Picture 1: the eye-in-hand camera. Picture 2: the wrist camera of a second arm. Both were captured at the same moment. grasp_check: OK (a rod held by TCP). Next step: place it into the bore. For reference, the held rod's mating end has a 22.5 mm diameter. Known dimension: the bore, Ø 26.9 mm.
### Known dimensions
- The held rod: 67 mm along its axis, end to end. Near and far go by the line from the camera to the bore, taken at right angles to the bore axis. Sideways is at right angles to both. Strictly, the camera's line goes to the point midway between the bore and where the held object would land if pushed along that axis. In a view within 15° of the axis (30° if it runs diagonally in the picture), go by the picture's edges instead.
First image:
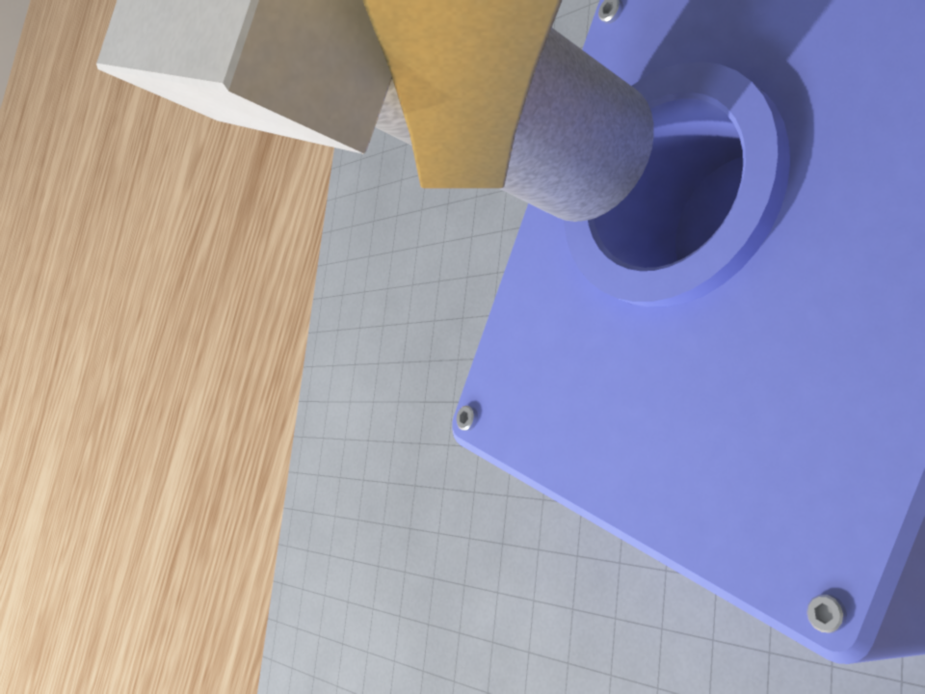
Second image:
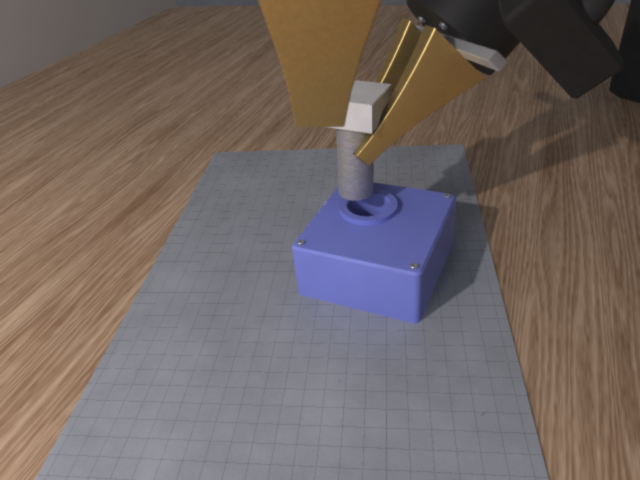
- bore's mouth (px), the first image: (660, 181)
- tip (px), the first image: (590, 151)
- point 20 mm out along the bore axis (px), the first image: (578, 135)
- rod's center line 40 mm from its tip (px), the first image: (400, 35)
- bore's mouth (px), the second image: (368, 204)
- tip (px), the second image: (355, 191)
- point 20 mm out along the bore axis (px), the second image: (367, 177)
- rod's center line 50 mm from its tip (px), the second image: (354, 119)
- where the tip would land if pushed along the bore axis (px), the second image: (356, 201)
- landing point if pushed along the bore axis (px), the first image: (619, 167)

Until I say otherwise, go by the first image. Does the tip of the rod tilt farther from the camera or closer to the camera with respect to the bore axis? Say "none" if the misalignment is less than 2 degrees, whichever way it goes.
none

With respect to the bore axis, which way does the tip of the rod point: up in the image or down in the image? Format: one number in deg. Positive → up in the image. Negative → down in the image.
-1

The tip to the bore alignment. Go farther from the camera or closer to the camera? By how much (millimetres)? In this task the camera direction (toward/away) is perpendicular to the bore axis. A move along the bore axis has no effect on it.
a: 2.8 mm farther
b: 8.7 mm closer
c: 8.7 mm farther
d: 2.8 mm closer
b

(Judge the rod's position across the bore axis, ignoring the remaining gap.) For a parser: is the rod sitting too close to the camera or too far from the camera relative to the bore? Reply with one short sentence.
It is too far from the camera.
